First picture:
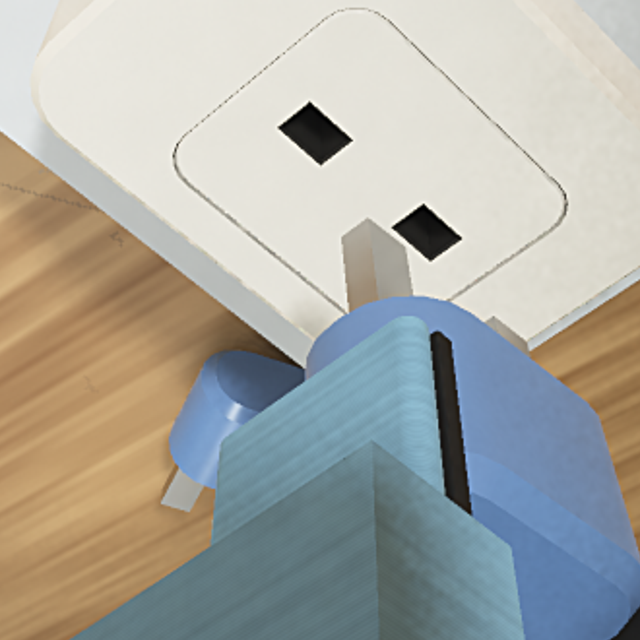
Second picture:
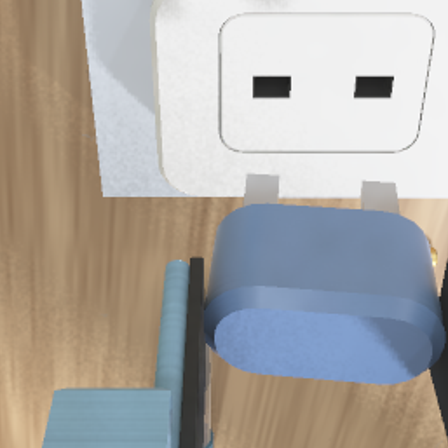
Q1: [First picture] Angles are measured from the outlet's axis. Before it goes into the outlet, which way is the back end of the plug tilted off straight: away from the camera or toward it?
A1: The back end is tilted 4.7° away from the camera.

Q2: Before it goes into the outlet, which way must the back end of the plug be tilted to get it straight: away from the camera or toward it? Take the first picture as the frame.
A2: The back end must be tilted 4.7° toward the camera.

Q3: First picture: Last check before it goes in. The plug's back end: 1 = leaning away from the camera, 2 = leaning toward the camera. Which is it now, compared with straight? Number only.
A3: 1

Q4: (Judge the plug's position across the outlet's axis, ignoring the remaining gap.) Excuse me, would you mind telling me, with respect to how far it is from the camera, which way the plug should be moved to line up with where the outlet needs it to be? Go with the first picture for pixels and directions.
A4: Farther from the camera

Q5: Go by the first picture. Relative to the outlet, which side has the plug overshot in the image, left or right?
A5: Right

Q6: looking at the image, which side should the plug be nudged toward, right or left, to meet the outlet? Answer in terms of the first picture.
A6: left

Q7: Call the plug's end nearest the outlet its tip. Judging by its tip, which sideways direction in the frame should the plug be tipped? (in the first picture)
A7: Right

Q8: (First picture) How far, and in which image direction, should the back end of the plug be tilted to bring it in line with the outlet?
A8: 3.0° to the left

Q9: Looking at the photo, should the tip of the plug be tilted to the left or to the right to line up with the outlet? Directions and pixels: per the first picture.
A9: To the right.
